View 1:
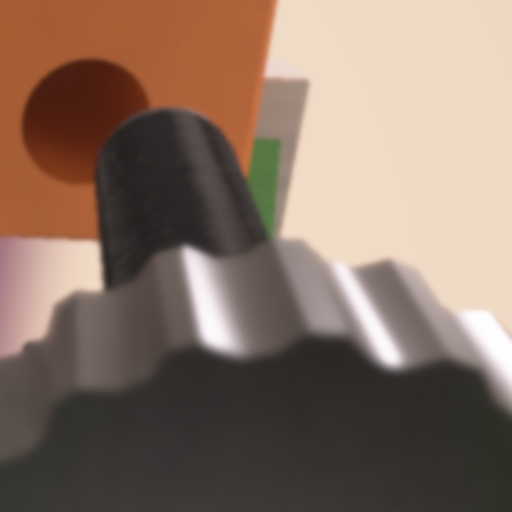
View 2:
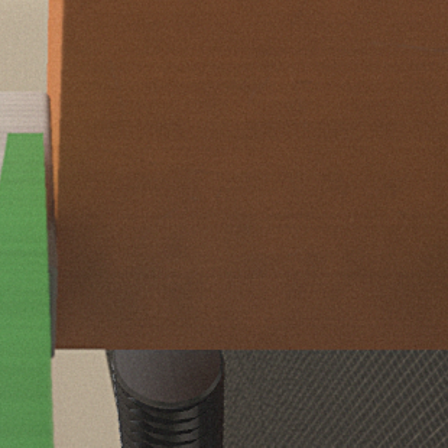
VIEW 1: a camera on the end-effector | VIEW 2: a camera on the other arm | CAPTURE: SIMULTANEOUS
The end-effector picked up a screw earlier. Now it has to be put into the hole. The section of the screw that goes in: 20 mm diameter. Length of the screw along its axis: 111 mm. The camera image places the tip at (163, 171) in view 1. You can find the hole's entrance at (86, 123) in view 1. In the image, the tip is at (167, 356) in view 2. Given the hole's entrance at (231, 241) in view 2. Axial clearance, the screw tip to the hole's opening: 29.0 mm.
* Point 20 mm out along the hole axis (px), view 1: (106, 155)
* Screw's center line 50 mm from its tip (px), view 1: (194, 306)
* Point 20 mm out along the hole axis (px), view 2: (213, 325)
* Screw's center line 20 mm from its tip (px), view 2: (170, 424)
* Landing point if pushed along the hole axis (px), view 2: (186, 239)
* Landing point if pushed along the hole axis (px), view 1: (127, 122)
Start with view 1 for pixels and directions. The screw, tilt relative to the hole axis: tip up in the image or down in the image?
Up
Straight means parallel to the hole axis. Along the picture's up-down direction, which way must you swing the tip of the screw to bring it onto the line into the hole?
Downward
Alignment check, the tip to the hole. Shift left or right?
Left
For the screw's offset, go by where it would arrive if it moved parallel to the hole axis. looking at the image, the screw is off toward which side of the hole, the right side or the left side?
the right side
